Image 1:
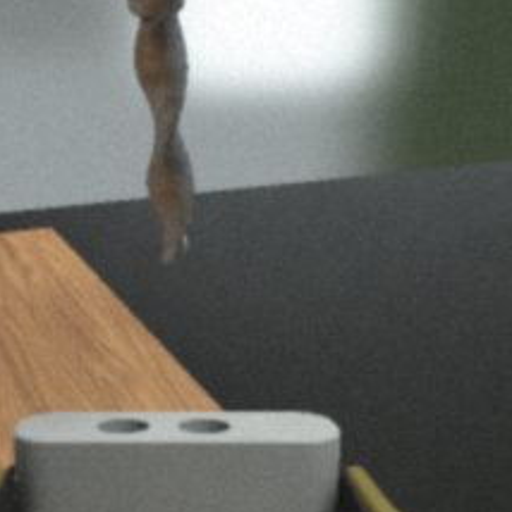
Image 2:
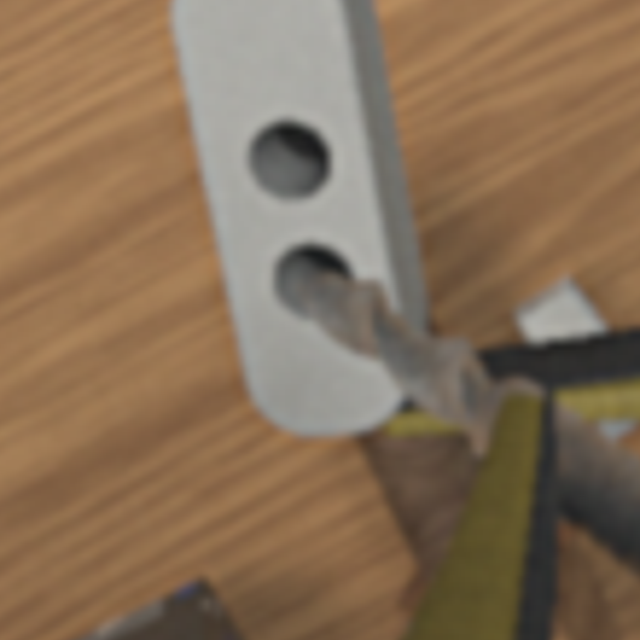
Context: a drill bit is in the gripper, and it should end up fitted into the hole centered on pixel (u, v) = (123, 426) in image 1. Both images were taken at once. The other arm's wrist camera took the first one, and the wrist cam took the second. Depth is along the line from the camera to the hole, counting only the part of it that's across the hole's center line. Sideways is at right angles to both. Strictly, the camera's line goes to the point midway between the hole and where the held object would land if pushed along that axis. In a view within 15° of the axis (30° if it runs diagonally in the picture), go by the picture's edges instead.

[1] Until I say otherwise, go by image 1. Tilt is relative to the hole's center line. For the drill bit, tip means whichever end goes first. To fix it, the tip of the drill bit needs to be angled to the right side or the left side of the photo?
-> It needs to be angled to the left side.
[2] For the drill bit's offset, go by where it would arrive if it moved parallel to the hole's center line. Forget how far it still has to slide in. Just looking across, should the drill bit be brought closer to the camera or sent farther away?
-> farther away
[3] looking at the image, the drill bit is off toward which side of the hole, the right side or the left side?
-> the right side
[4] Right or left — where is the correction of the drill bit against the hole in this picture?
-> Left
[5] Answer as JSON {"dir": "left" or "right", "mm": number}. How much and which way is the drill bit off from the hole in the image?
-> {"dir": "right", "mm": 8.8}
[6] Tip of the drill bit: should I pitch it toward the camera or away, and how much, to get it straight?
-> Toward, 31°
